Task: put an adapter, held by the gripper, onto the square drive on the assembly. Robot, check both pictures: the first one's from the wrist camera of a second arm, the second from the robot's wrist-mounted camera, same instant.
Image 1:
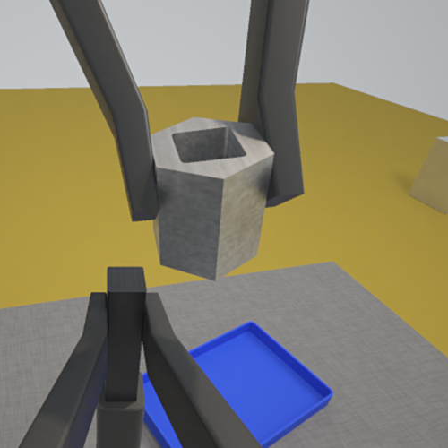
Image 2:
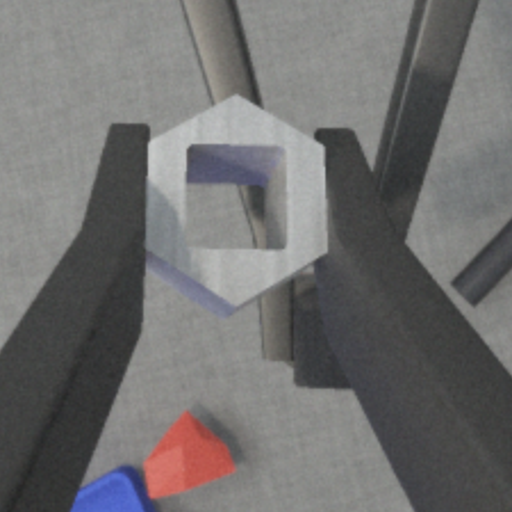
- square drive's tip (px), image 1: [126, 278]
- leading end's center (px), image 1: [202, 242]
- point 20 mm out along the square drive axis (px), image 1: [128, 228]
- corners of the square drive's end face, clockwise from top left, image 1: [106, 266], [143, 266], [147, 292], [107, 291]
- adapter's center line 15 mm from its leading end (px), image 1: [204, 195]
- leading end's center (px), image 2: [223, 227]
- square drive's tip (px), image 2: [330, 349]
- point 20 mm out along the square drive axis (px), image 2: [334, 361]
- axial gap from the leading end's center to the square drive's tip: 29 mm
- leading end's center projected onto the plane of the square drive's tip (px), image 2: [234, 230]
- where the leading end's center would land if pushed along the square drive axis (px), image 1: [188, 323]
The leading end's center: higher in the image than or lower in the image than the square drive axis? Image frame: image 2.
higher
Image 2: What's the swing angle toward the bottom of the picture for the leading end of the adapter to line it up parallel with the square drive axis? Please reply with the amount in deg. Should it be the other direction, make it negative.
-7
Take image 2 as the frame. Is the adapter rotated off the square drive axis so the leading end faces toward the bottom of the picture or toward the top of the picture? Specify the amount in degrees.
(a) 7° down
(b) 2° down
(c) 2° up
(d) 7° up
a
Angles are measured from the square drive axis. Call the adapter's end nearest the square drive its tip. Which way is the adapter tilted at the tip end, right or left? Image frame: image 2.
Left
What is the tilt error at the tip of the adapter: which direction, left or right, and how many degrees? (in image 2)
Left, 8°
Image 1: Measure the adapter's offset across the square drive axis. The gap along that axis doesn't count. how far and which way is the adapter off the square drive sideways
20 mm right
